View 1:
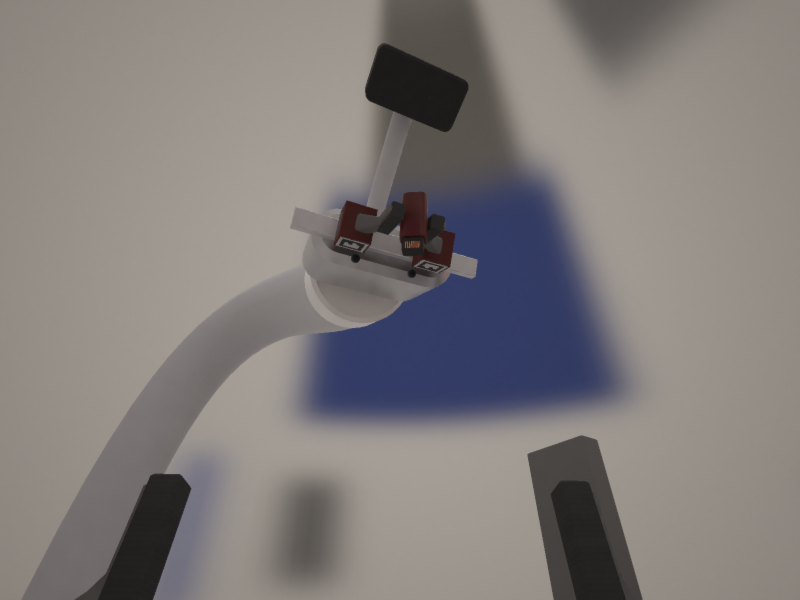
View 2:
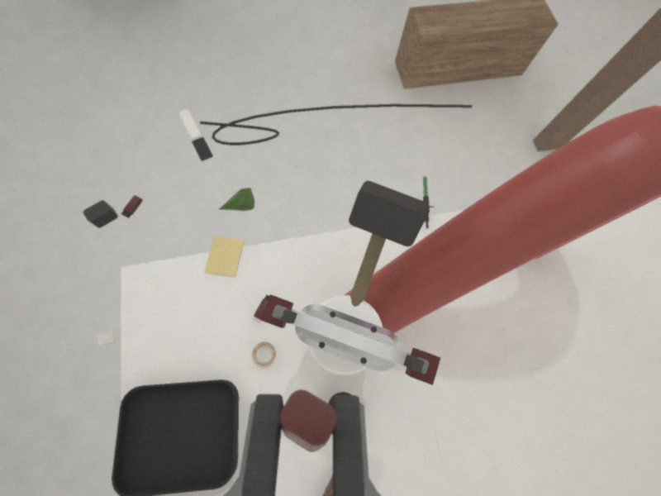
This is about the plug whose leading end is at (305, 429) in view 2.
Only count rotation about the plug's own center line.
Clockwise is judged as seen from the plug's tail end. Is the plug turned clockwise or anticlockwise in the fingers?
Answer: clockwise

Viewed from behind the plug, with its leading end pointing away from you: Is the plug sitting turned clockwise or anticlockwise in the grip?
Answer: clockwise

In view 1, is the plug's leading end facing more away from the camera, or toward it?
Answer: toward

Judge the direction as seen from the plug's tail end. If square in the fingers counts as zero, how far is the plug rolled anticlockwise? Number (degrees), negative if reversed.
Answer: -28
